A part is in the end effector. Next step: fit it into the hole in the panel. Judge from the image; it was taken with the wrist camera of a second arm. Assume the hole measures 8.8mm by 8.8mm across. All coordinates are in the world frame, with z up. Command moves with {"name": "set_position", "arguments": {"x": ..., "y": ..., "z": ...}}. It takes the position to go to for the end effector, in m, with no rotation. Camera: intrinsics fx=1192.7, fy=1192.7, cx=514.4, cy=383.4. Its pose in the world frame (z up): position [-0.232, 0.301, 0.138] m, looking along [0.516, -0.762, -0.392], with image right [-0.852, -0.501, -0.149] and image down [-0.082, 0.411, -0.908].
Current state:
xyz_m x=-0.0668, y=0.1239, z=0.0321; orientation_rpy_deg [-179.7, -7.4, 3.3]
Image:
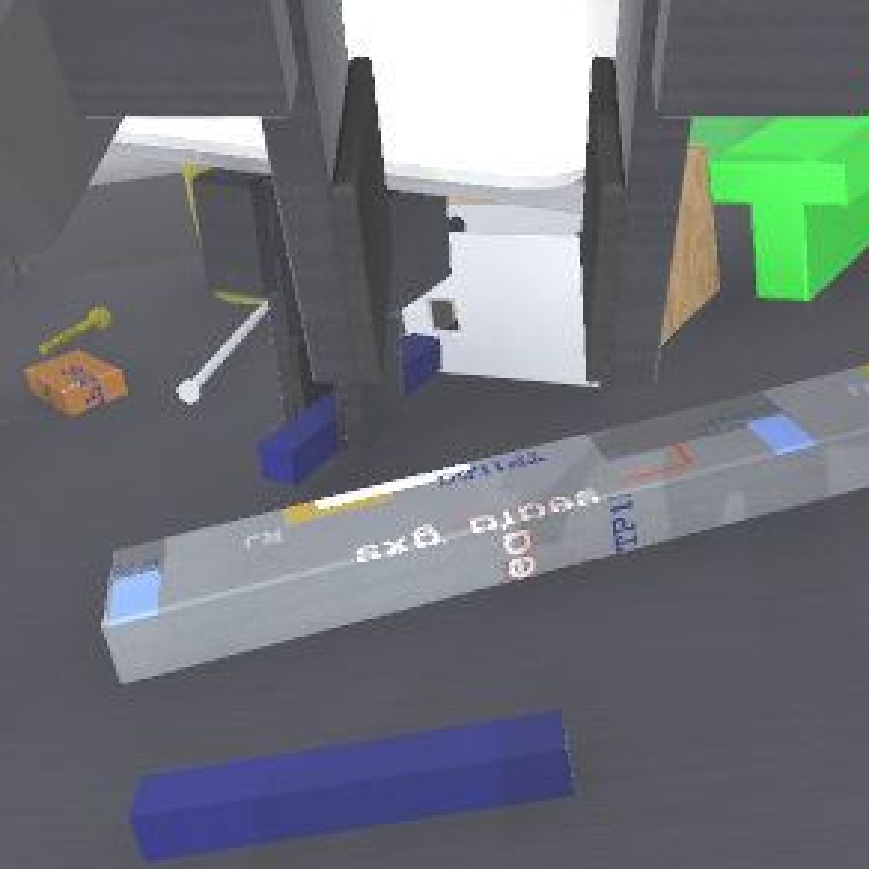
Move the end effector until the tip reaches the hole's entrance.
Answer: {"name": "set_position", "arguments": {"x": -0.0651, "y": 0.1132, "z": 0.0367}}
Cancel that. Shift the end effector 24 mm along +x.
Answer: {"name": "set_position", "arguments": {"x": -0.0428, "y": 0.1239, "z": 0.0321}}
